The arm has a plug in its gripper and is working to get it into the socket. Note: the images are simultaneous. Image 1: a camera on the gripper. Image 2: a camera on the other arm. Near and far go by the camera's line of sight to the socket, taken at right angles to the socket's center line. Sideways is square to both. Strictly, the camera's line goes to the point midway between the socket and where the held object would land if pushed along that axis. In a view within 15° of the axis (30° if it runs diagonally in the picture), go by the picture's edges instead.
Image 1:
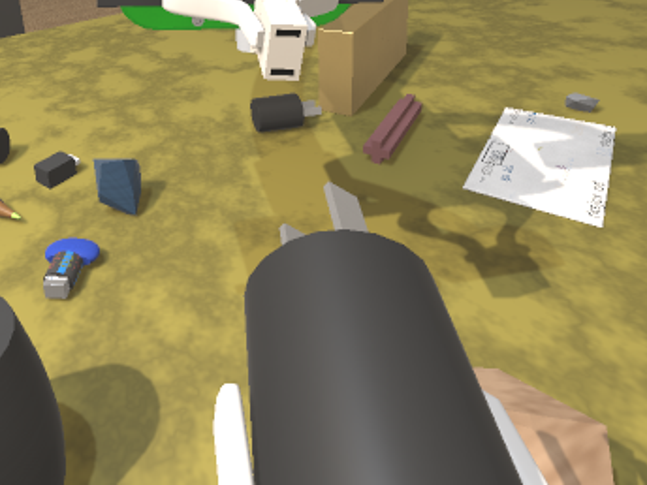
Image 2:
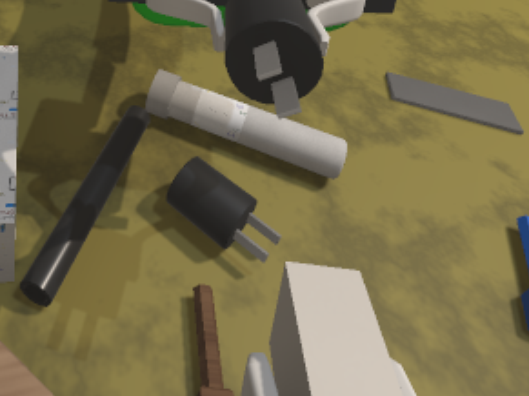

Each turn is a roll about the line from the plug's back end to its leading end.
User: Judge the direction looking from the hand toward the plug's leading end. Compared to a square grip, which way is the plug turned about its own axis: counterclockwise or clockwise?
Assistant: clockwise
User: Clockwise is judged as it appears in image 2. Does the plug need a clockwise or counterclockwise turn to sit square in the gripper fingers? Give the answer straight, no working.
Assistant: clockwise
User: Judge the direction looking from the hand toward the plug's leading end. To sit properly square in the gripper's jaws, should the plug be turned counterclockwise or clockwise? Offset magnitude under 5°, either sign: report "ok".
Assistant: counterclockwise
